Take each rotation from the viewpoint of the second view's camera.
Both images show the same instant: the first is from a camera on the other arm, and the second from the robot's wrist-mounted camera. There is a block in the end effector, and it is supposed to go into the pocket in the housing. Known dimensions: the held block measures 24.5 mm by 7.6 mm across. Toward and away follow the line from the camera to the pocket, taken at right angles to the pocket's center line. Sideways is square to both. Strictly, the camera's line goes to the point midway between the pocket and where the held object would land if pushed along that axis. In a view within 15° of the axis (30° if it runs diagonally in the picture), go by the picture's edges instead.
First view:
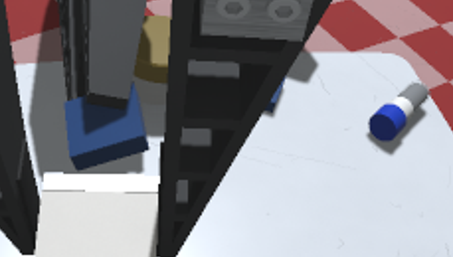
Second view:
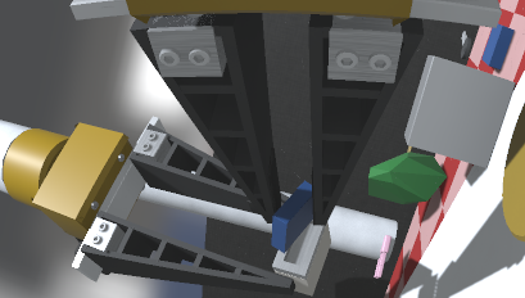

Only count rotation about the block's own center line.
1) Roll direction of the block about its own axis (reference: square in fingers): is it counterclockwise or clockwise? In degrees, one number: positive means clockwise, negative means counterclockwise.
30

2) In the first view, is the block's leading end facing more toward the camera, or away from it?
Toward

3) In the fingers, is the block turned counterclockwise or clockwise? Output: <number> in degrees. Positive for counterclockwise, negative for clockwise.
-30
